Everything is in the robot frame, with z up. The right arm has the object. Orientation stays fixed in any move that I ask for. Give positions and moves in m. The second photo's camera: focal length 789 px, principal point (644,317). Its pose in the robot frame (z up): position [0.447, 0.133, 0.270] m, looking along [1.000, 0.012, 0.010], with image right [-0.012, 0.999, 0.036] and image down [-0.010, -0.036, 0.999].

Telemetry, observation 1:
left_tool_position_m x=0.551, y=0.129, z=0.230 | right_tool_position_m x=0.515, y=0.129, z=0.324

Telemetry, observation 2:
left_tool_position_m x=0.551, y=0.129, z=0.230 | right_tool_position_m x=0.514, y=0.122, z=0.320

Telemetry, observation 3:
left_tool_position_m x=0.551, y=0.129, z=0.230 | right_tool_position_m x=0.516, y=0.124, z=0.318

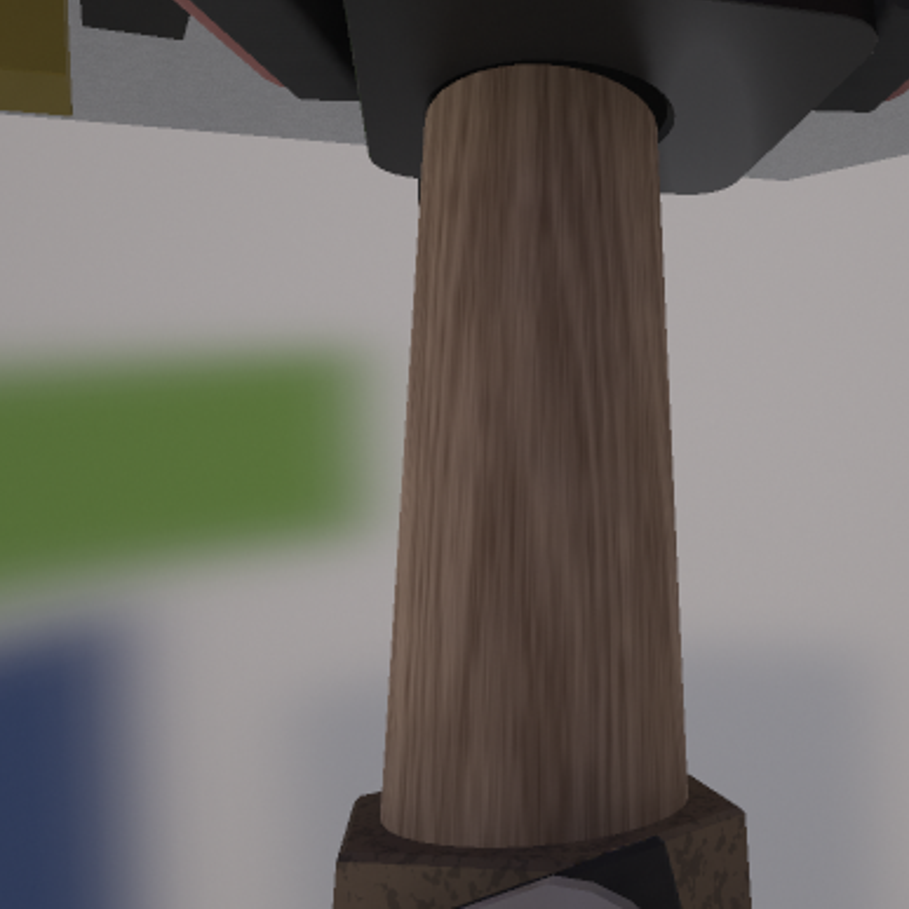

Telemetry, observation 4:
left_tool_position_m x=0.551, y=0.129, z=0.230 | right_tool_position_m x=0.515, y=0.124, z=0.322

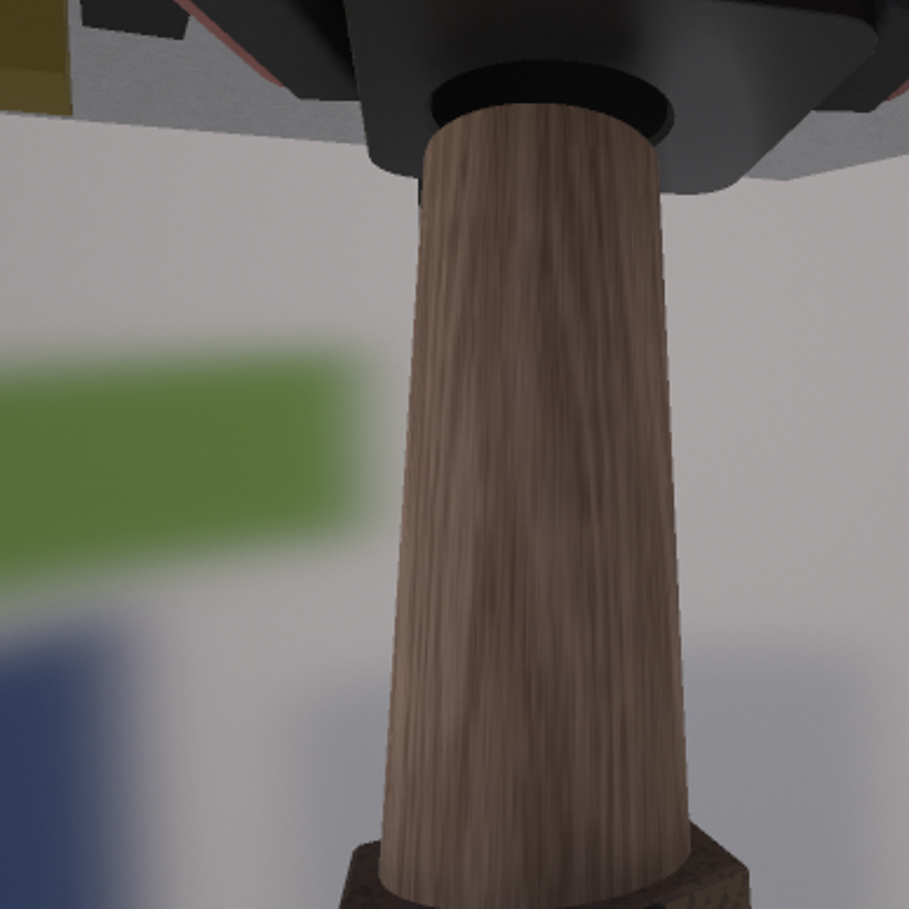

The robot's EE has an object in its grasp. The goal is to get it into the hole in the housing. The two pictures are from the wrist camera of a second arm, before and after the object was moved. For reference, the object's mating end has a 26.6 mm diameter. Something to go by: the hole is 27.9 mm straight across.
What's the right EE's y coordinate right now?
0.124
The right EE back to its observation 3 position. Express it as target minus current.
x=0.001, y=0.000, z=-0.004
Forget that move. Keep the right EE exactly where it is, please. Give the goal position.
x=0.515, y=0.124, z=0.322
